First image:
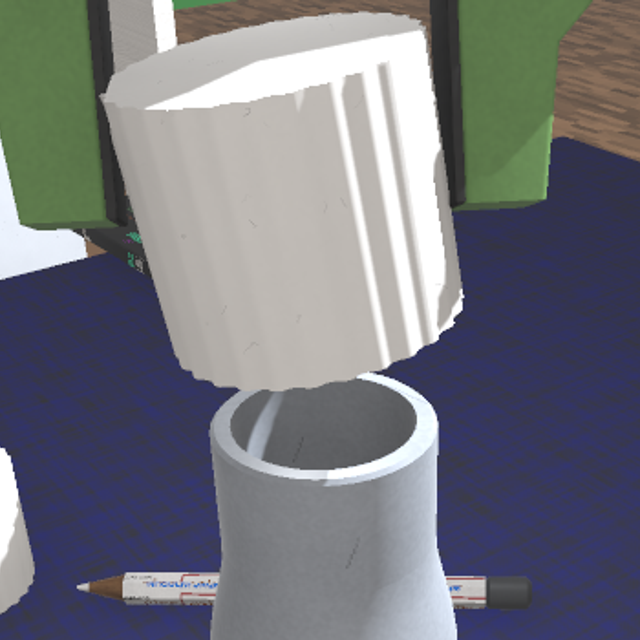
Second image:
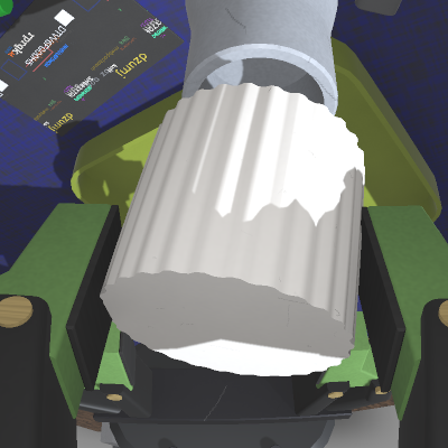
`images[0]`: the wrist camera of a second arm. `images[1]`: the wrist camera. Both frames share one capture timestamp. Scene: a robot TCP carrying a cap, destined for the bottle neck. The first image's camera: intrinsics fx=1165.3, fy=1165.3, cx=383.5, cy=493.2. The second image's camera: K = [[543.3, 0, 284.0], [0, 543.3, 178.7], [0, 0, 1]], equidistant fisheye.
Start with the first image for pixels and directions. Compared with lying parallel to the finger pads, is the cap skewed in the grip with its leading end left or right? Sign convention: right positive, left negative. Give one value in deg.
9
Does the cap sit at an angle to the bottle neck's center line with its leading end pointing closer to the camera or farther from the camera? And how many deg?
Closer, 1°
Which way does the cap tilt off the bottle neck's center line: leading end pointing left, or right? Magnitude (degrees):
Right, 9°
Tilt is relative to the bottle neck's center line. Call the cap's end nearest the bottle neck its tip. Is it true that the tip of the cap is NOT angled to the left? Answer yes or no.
yes
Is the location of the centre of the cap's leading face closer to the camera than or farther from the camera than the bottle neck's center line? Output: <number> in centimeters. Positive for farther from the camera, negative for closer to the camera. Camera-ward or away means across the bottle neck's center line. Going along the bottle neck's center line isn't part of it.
0.07
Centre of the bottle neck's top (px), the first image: (323, 419)
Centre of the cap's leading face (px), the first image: (318, 318)
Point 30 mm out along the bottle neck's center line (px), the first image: (312, 183)
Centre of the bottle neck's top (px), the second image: (259, 106)
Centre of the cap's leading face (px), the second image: (259, 162)
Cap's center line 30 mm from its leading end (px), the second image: (224, 333)
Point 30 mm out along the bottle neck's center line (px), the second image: (258, 253)
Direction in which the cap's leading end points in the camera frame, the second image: [0.13, -0.78, 0.62]
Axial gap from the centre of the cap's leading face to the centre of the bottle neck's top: 1.34 cm
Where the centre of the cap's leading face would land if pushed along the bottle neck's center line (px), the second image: (259, 103)
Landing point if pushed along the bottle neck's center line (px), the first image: (322, 417)
